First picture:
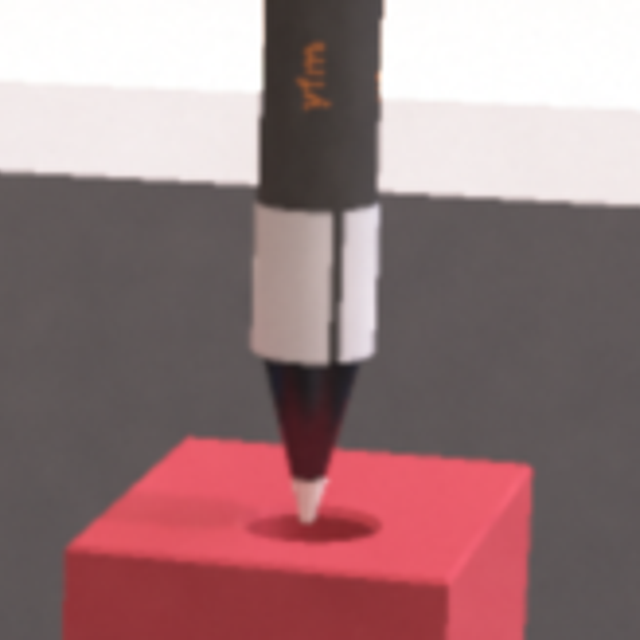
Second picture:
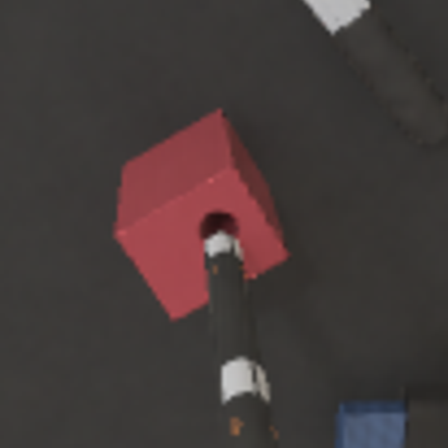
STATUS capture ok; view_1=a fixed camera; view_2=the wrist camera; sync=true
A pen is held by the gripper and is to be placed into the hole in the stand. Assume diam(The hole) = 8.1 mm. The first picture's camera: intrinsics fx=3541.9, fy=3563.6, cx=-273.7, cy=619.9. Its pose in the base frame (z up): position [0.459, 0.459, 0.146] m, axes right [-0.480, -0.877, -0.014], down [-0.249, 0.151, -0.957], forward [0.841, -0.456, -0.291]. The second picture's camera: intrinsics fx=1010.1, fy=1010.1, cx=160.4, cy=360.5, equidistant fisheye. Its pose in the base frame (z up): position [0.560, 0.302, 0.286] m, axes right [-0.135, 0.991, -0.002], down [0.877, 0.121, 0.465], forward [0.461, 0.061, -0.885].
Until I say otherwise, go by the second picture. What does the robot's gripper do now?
It's lined up and straight, so guide it straight in.
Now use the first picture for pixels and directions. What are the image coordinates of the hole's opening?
x=309, y=523
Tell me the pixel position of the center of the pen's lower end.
x=306, y=520
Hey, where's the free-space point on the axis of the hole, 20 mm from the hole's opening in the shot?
x=320, y=207
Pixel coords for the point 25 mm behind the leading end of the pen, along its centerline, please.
x=319, y=122
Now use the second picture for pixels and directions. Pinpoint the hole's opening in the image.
x=219, y=230
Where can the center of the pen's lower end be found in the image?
x=219, y=231
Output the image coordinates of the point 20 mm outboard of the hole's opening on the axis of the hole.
x=224, y=266
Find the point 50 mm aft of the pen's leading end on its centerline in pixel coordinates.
x=234, y=337
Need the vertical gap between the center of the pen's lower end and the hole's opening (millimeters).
0.2 mm
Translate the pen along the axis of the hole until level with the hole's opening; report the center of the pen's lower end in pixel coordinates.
x=219, y=231
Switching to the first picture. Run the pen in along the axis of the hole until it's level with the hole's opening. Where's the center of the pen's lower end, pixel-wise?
x=306, y=522
